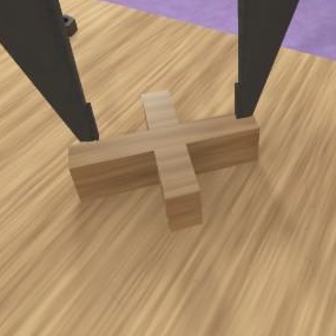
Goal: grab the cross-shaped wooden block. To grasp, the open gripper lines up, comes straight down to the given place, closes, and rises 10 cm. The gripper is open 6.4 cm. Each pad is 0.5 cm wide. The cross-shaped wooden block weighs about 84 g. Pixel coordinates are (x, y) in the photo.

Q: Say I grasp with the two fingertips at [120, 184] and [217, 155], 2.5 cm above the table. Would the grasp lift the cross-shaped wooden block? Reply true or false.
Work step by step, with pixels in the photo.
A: Way in: clear.
The fingers overlap it by 0.8 cm from their tips.
Width at the pads: 2.0 cm
Once gripped, the pads press on it about 5° from head-on.
Weight: about 84 g
Center of mass: [169, 153], 2.2 cm horizontally from the middle of where it's gripped
The pads can hold that.
Answer: true
